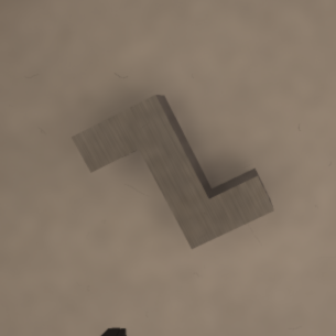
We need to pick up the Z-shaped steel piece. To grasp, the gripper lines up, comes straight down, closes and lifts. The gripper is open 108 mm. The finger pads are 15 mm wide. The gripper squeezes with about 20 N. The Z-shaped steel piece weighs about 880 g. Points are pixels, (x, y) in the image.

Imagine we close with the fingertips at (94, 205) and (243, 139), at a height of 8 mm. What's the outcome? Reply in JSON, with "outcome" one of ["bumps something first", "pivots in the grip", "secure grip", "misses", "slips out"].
{"outcome": "secure grip"}
